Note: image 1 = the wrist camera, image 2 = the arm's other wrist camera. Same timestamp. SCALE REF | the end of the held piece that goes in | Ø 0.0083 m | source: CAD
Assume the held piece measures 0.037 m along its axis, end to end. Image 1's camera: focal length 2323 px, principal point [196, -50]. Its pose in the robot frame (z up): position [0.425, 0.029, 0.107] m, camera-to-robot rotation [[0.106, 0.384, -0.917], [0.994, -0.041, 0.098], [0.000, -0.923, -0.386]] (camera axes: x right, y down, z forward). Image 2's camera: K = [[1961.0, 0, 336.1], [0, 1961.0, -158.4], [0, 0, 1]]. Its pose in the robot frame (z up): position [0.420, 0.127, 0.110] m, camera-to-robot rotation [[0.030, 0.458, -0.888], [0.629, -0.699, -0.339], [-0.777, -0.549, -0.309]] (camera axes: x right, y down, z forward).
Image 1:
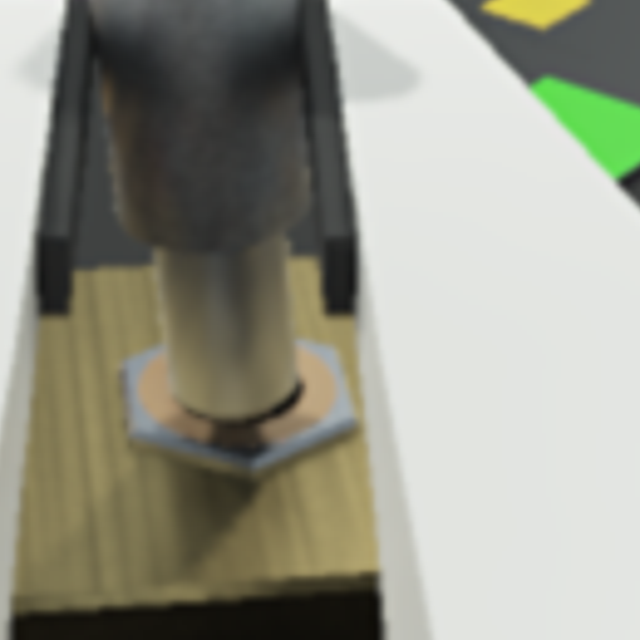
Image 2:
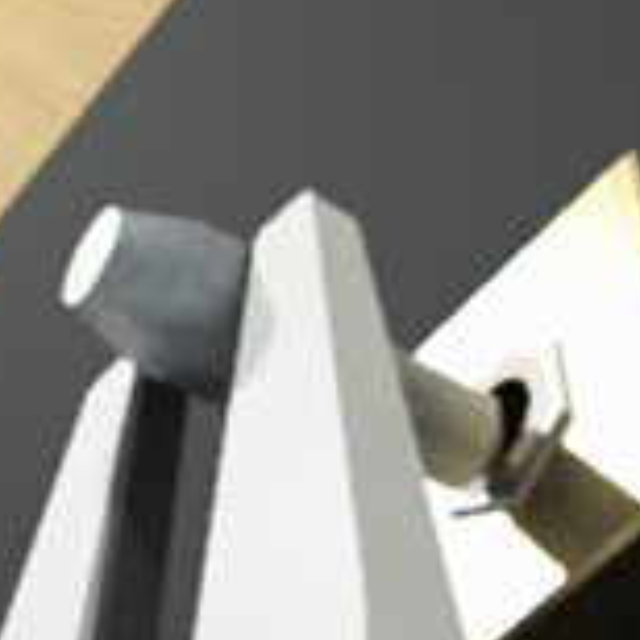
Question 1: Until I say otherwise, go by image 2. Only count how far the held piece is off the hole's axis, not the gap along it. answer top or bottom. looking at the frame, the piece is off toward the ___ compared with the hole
bottom
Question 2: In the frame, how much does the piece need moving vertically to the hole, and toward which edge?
2.3 mm, toward the top edge
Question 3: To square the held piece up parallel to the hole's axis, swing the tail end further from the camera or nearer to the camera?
nearer
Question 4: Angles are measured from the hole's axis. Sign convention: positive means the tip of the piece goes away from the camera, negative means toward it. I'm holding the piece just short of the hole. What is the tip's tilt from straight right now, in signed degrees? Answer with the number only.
-3.6
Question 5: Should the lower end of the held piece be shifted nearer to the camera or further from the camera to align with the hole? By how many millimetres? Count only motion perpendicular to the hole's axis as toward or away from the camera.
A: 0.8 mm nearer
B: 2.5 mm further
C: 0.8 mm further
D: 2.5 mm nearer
B
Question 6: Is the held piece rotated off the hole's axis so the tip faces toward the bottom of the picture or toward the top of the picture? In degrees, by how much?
4.3° up
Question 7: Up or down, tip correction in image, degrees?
Down 4.3°
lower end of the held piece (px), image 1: [235, 394]
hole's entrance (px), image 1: [237, 387]
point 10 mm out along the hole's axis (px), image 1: [238, 253]
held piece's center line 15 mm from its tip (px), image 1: [213, 187]
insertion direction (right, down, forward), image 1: [0.00, 0.92, 0.39]
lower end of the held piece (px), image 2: [481, 448]
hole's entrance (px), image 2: [496, 423]
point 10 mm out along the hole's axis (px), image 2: [405, 368]
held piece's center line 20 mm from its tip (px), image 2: [275, 346]
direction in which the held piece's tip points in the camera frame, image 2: [0.83, 0.48, 0.27]
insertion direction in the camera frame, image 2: [0.78, 0.55, 0.31]
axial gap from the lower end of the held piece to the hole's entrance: 1.7 mm
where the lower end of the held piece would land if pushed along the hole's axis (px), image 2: [496, 457]
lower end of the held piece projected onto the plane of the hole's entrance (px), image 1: [235, 417]
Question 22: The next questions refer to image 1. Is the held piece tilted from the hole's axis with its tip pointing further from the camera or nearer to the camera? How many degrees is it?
0.1° further
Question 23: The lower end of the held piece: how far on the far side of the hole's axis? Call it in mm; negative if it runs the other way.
-3.4
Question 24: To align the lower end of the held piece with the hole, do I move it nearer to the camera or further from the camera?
further
